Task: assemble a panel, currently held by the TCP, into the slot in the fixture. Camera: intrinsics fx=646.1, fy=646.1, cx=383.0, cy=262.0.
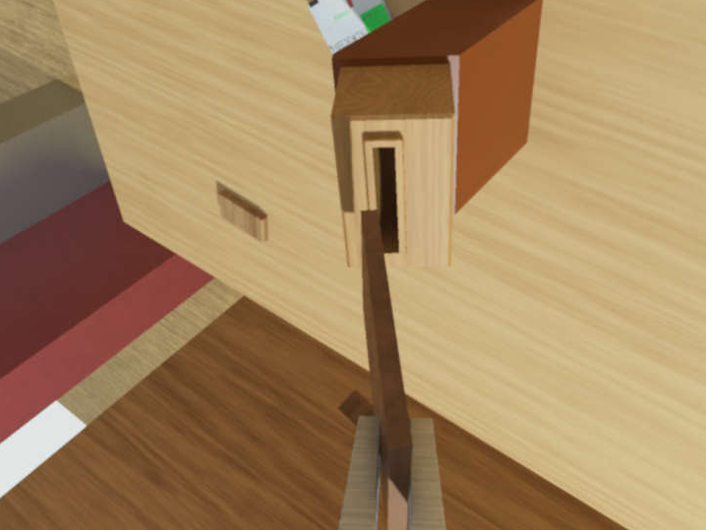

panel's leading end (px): (369, 261)
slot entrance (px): (386, 203)
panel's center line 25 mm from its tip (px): (377, 324)
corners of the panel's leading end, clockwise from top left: (360, 210), (377, 209), (377, 306), (362, 307)
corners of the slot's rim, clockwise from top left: (372, 147), (395, 146), (399, 253), (379, 253)
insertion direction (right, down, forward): [0.04, -0.66, 0.75]
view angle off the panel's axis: 43.6 degrees
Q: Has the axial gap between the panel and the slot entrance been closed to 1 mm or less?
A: no
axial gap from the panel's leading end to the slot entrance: 24.8 mm
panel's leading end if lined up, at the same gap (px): (383, 253)
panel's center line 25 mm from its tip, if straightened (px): (364, 322)
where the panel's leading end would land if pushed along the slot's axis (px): (373, 212)
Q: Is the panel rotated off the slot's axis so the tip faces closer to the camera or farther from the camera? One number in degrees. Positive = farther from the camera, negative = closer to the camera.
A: -2.0
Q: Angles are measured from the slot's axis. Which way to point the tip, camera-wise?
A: Away from the camera.
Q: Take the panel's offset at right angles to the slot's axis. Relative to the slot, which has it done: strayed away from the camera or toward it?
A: away
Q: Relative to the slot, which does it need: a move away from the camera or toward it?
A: toward
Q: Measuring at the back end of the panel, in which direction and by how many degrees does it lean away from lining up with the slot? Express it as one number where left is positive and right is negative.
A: -8.1°
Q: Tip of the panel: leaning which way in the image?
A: Left
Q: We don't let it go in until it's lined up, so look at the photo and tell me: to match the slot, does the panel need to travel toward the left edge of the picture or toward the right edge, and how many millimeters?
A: Toward the right edge, 4.0 mm
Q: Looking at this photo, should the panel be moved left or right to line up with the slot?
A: It should be moved right.
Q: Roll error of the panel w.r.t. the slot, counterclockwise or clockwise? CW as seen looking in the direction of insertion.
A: clockwise
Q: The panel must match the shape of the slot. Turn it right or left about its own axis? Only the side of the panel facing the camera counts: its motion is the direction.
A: left
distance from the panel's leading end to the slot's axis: 5.5 mm
